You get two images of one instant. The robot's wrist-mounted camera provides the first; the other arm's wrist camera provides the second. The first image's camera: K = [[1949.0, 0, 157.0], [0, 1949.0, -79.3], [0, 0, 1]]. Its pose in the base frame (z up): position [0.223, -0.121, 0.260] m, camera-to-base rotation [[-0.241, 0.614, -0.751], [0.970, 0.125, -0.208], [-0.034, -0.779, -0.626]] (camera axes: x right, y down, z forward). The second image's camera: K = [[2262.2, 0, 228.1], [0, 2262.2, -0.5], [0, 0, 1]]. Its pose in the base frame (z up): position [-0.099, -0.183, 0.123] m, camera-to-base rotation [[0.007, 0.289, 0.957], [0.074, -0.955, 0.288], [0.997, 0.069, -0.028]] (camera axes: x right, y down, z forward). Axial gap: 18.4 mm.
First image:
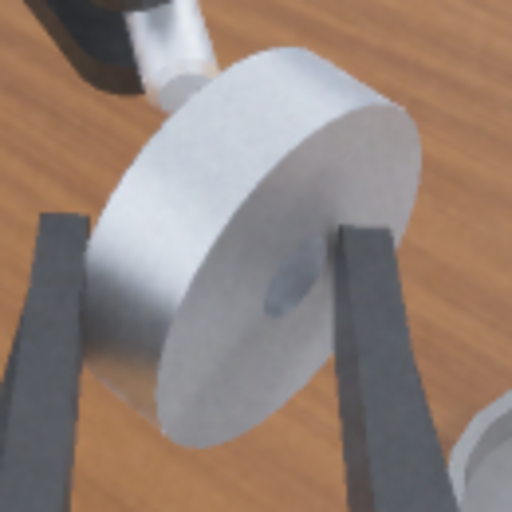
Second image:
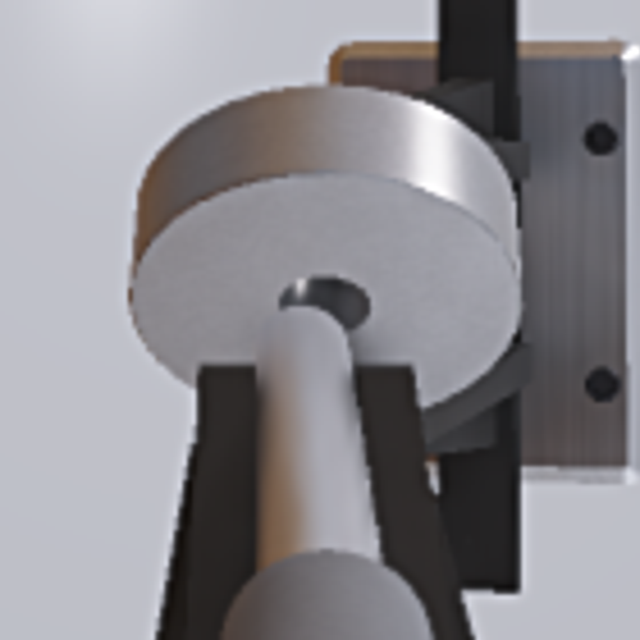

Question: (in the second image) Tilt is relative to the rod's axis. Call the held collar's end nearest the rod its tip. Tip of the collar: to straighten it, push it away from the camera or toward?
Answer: Toward
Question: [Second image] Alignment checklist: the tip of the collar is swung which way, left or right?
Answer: left
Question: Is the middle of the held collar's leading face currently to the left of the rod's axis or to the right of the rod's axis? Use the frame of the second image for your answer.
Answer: right
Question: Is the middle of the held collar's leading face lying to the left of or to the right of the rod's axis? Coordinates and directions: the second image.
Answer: right
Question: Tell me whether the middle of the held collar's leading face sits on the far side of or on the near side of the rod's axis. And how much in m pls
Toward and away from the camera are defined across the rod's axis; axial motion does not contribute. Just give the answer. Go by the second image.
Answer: 0.0021 m to the far side
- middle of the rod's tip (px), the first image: (186, 93)
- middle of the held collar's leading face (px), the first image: (209, 215)
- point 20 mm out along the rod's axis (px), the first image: (231, 246)
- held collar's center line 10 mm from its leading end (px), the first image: (291, 275)
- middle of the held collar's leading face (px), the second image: (324, 306)
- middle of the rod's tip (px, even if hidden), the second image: (300, 347)
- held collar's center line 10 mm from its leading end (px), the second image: (325, 223)
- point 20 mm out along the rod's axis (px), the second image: (294, 281)
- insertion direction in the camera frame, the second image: [-0.01, 0.15, -0.99]
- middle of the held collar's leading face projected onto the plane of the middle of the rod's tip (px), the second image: (332, 369)
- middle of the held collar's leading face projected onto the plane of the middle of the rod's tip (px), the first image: (169, 76)
